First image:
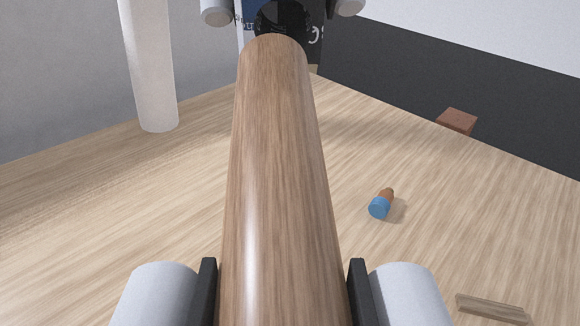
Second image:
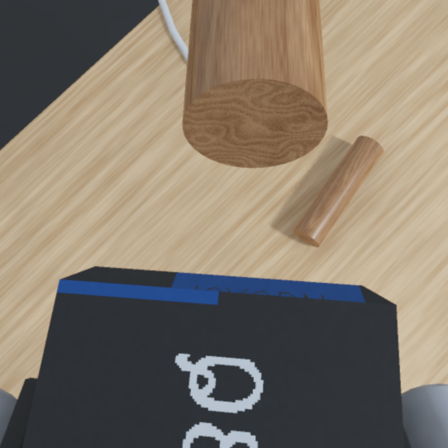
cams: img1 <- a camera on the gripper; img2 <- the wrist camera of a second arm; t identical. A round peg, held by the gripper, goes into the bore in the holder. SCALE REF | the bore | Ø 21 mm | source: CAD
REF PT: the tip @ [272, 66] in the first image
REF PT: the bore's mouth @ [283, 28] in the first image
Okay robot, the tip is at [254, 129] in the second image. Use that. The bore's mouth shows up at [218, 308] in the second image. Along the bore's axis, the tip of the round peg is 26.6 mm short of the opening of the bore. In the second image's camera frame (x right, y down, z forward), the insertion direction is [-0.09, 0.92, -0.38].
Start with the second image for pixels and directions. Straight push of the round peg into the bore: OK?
No. Swing the round peg's rear end 2.9° right, pivoting on its tip. Shift the round peg 3 mm left. Then push it straight in.

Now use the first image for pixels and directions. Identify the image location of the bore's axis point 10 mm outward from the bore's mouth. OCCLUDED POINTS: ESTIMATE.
[282, 41]

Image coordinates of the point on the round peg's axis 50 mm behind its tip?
[278, 200]

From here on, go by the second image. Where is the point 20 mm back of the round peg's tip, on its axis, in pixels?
[254, 26]

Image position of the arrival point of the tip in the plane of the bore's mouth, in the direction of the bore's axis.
[241, 310]

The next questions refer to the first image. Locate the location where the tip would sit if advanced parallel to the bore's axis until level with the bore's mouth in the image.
[275, 28]

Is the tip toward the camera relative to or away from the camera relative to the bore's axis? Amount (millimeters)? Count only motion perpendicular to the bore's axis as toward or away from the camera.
0 mm
